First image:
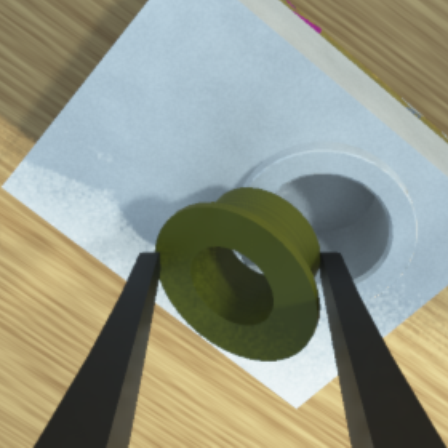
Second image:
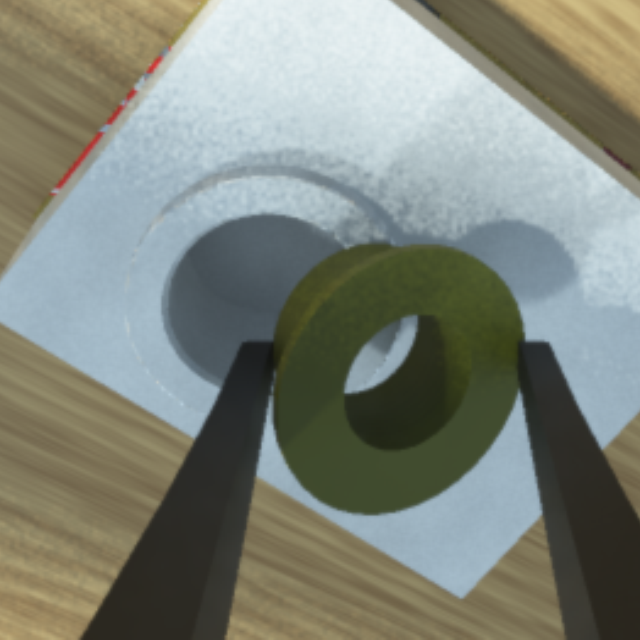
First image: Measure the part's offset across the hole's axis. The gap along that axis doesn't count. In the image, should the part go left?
No
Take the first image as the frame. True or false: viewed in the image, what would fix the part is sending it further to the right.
True
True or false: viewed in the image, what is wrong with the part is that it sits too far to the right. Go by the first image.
False
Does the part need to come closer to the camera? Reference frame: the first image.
No.
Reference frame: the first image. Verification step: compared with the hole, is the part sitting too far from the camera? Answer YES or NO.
NO
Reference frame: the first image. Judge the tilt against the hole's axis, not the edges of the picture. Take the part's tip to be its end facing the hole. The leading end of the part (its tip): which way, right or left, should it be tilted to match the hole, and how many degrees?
Left, 20°
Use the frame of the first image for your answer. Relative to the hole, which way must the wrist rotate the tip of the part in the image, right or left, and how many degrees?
Left, 20 degrees
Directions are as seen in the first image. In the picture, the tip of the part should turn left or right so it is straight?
left
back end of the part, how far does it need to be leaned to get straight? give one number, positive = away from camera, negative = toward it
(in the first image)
-5°
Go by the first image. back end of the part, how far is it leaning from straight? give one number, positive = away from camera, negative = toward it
+5°
